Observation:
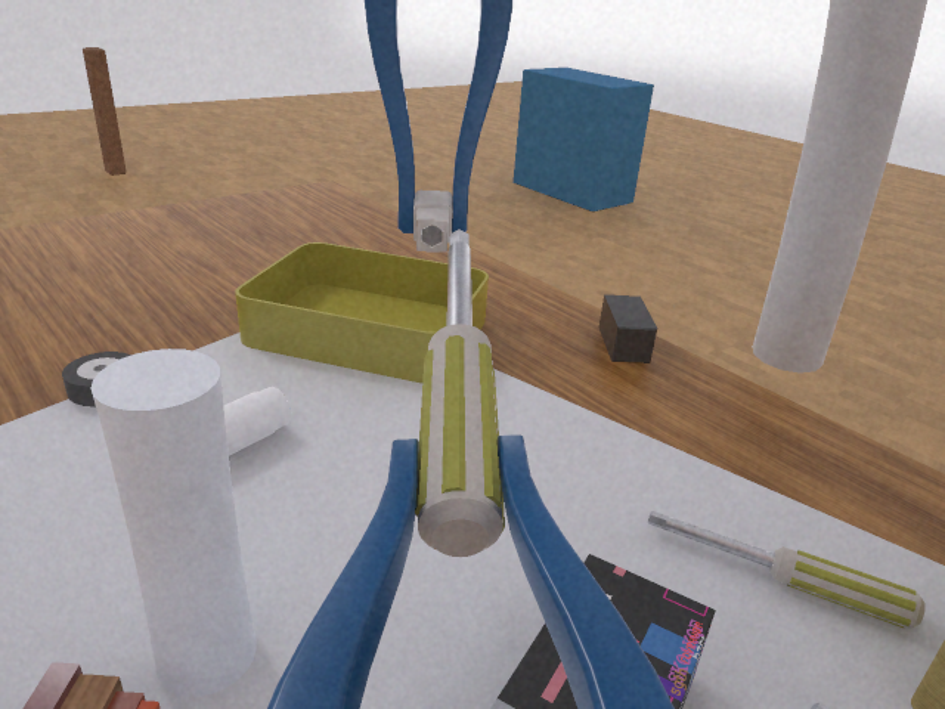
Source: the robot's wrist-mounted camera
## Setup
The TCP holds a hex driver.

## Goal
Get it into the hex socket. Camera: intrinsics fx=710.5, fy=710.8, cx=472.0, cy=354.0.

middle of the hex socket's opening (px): (432, 236)
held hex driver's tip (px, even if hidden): (459, 238)
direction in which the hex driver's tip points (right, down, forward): [-0.02, -0.59, 0.81]
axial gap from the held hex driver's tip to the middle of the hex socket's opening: 1.8 mm
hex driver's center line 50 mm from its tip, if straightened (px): (461, 309)
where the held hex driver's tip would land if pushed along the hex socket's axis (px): (459, 236)
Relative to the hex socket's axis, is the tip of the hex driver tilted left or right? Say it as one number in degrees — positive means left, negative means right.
-1
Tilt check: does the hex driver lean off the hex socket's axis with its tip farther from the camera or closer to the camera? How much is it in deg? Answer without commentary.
closer, 1°
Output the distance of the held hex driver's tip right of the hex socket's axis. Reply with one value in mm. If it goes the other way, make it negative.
10.0
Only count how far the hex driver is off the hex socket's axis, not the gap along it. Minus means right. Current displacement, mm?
-10.0 mm
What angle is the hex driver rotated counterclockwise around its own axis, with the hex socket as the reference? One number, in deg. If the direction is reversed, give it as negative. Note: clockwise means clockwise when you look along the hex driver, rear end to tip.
4
